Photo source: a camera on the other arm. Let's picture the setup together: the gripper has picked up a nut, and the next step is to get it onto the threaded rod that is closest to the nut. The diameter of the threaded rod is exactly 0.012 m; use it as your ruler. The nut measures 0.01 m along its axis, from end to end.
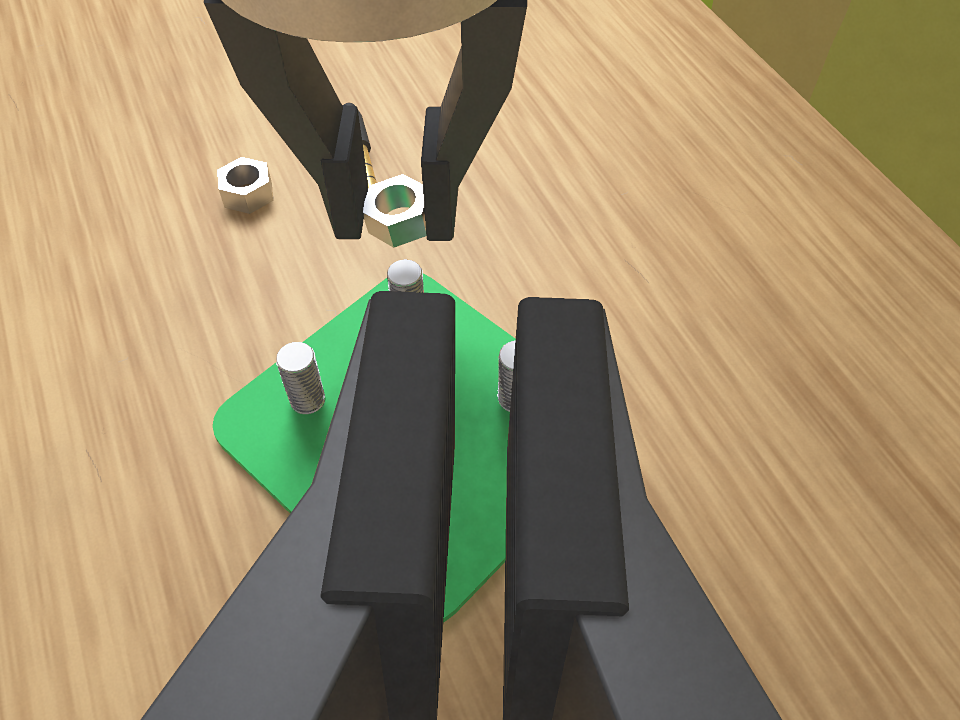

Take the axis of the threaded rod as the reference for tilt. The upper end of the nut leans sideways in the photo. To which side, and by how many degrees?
Left, 6.7°
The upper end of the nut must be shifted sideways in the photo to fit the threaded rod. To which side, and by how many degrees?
Right, 6.7°
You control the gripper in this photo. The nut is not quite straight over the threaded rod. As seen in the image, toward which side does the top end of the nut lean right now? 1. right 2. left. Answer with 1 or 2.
2
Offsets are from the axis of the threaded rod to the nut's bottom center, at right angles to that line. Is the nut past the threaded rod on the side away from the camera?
Yes
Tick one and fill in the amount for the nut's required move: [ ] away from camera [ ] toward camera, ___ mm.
Toward camera, 7 mm
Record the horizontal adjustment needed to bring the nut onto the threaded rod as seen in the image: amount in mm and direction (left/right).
1 mm left
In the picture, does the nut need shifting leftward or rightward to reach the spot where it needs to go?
It needs shifting leftward.
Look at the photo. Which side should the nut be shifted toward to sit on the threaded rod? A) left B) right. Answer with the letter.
A
